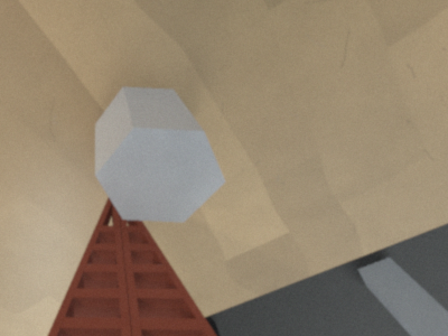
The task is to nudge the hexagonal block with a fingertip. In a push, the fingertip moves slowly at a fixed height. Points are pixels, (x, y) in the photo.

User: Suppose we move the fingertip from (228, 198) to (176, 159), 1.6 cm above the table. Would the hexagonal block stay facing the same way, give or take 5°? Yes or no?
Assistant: Yes
